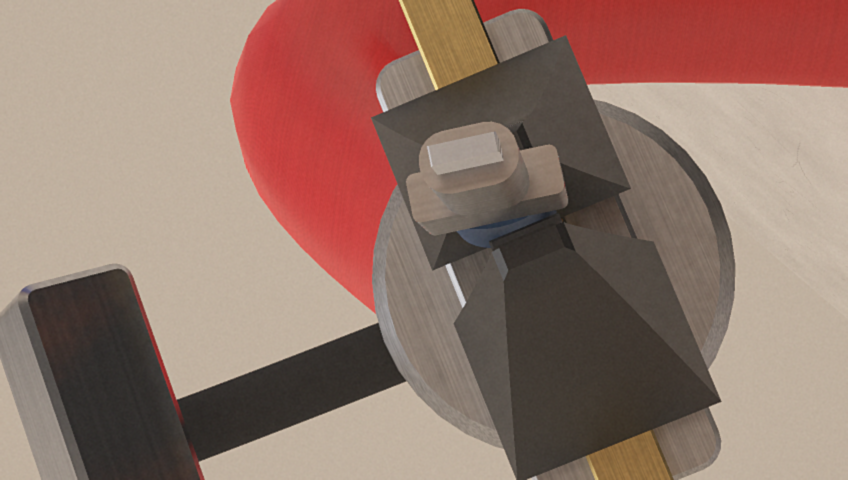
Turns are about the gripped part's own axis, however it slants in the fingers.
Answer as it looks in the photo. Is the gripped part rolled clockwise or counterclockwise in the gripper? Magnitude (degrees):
11 degrees clockwise
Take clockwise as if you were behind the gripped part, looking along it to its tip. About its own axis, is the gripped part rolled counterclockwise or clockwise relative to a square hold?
counterclockwise
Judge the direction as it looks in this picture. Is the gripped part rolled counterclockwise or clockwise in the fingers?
clockwise
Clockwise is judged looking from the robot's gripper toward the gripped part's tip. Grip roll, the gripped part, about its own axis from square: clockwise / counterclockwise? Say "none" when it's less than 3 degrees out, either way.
counterclockwise
